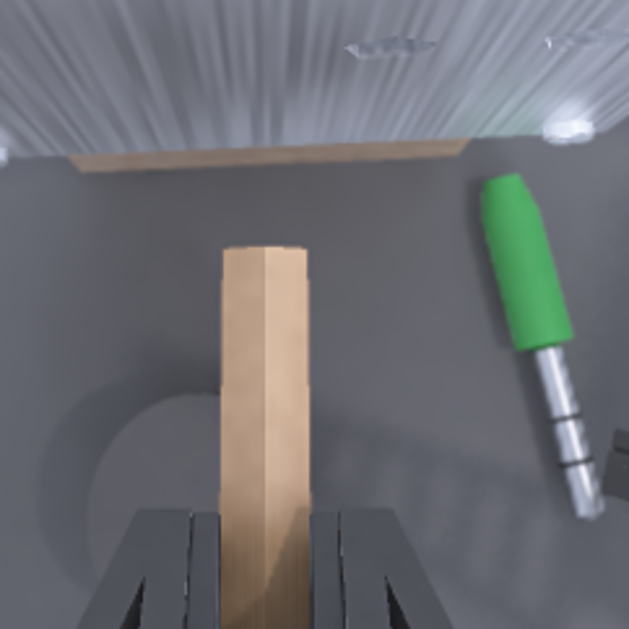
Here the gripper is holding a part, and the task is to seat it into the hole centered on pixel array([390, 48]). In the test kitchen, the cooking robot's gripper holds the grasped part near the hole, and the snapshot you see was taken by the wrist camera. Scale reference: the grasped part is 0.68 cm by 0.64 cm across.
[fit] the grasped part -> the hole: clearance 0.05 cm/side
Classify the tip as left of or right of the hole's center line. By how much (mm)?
Left, 11.4 mm

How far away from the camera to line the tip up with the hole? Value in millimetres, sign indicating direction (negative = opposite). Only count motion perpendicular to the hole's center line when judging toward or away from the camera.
-2.9

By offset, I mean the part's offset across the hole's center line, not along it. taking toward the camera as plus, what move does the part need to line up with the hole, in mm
+2.9 mm

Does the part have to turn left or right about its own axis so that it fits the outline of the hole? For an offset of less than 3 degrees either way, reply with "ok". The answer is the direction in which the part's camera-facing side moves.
ok

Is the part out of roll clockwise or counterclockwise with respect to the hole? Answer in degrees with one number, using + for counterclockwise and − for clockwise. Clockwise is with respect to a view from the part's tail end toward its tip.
0

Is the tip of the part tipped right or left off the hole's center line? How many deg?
Right, 2 degrees

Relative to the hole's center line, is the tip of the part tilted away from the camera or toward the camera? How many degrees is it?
0 degrees

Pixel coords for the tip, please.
[265, 250]

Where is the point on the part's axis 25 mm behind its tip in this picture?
[265, 606]

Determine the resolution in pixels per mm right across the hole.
11.9

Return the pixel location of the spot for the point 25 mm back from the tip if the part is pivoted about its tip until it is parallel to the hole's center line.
[279, 605]

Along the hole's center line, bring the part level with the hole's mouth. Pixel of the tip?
[257, 63]
